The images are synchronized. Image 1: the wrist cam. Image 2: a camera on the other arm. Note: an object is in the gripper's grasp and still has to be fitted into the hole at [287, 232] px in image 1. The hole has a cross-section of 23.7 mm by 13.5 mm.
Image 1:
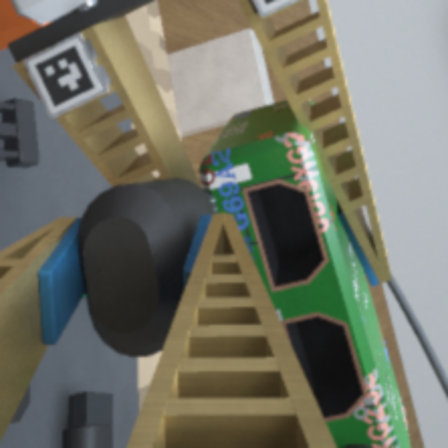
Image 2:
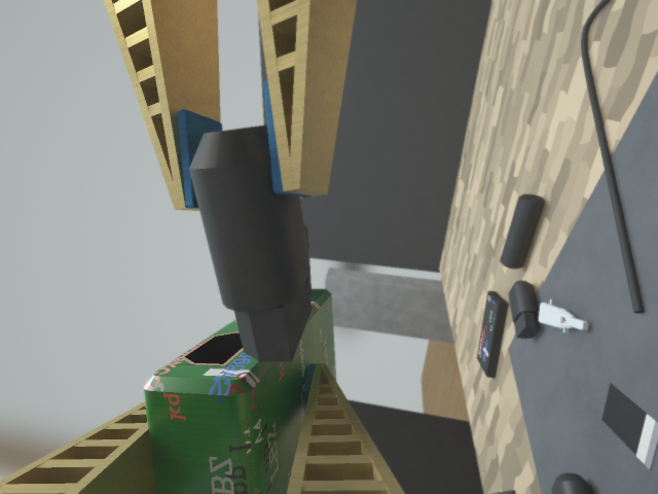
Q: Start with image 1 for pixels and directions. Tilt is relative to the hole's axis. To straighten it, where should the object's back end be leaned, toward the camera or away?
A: It should be leaned away from the camera.
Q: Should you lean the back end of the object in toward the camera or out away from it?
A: away
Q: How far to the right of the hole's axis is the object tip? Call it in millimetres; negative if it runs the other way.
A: -19.9
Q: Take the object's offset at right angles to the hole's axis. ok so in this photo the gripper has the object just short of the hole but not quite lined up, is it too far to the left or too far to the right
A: too far to the left
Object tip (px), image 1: (196, 237)
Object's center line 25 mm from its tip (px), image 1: (165, 252)
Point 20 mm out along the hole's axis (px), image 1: (281, 269)
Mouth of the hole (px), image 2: (221, 346)
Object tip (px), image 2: (278, 333)
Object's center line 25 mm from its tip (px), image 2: (261, 242)
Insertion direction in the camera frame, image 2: [0.06, 0.99, 0.09]
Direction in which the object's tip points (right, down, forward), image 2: [0.13, 0.93, 0.34]
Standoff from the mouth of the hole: 6.3 mm
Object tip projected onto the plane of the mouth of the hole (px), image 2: (280, 357)
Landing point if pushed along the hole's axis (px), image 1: (201, 227)
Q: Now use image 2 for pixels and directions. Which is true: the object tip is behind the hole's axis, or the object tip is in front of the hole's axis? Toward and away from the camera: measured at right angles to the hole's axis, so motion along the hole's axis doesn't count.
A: In front
